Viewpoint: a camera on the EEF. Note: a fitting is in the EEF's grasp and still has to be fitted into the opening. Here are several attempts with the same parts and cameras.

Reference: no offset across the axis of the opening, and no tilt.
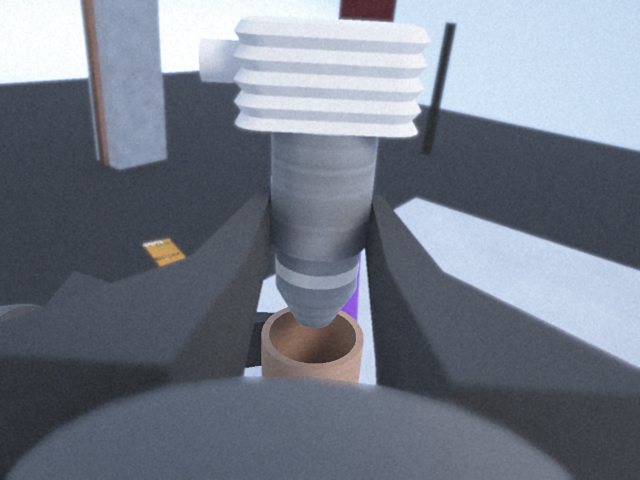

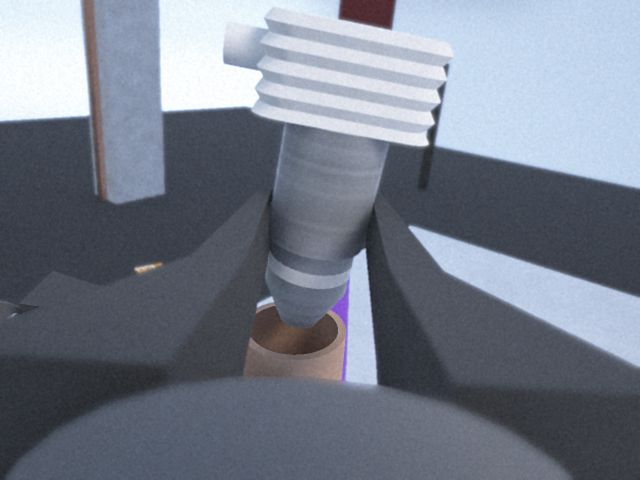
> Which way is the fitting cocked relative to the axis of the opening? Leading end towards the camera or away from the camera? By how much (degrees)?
Away, 3°
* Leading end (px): [298, 316]
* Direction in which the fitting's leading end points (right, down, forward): [-0.19, 0.89, 0.41]
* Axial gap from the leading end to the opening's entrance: 3 mm

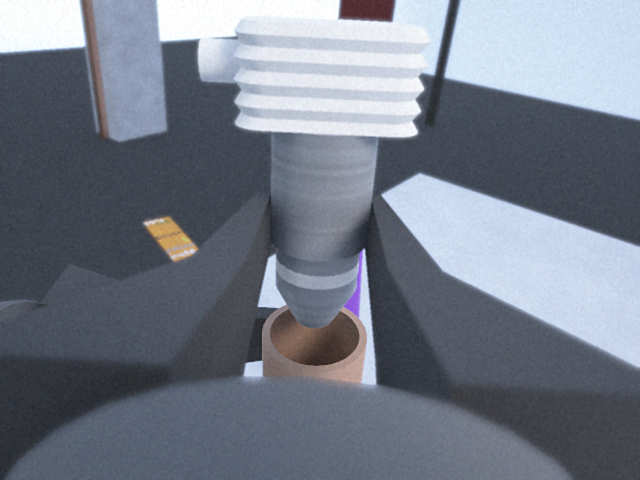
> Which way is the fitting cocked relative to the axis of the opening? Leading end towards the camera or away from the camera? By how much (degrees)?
Towards, 3°
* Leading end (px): [313, 316]
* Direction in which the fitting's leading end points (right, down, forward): [-0.05, 0.89, 0.45]
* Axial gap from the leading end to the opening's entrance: 3 mm
